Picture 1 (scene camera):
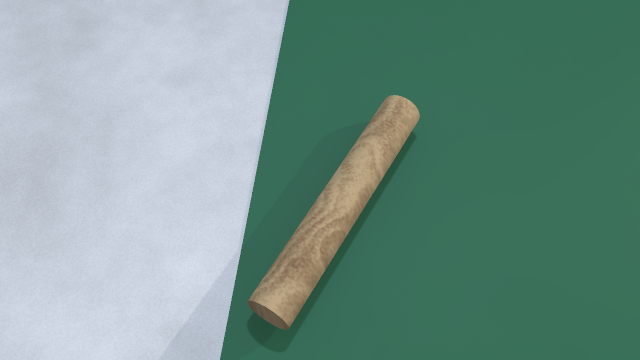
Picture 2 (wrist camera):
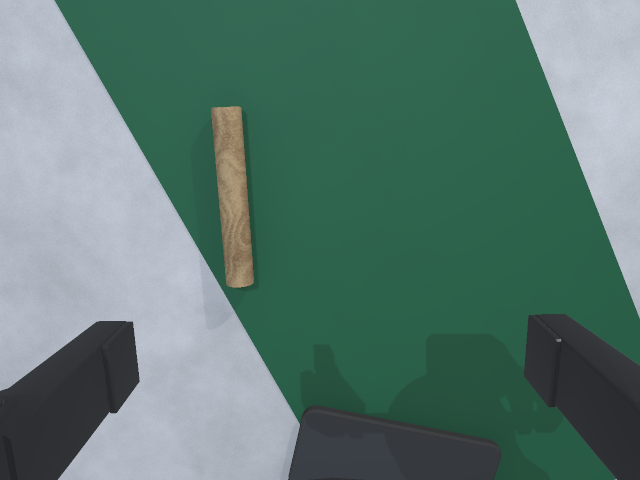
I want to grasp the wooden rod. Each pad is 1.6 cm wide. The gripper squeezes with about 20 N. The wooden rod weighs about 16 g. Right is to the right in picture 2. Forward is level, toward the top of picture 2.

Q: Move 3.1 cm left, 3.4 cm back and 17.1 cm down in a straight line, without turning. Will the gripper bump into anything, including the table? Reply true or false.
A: false
